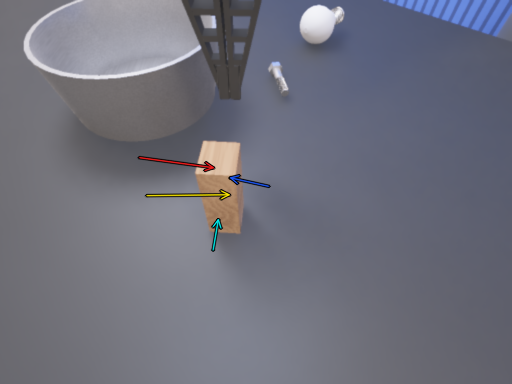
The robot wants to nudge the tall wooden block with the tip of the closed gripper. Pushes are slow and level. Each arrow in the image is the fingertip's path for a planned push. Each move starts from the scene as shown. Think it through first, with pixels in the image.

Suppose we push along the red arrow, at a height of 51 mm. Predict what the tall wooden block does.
Center of mass: [223, 191]
Path: [139, 157] to [213, 167]
The push is 51 mm up, and the edge of the base is 10 mm past the center of mass.
Tipping takes table friction over about 0.2, and most tables have more.
Answer: It starts to tip over.

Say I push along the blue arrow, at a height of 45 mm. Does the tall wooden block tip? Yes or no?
Center of mass: [223, 191]
Path: [268, 186] to [230, 177]
The push is 45 mm up, and the edge of the base is 11 mm past the center of mass.
Tipping takes table friction over about 0.2, and most tables have more.
Answer: Yes
